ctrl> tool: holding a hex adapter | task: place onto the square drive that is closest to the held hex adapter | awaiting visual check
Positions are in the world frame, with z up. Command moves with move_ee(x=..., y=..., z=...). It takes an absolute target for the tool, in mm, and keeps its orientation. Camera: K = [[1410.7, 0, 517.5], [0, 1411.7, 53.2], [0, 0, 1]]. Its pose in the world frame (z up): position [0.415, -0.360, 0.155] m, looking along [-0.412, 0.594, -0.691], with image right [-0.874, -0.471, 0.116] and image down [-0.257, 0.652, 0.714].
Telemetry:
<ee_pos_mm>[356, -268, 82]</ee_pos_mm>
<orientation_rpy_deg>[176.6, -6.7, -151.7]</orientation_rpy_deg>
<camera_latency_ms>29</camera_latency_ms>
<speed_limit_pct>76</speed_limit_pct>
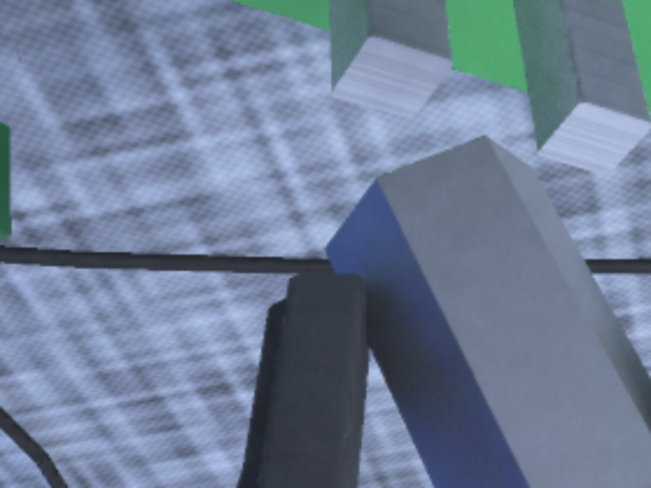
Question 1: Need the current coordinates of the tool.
[356, -268, 82]
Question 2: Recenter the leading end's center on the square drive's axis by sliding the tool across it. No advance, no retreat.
move_ee(x=360, y=-269, z=82)
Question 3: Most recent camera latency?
29 ms
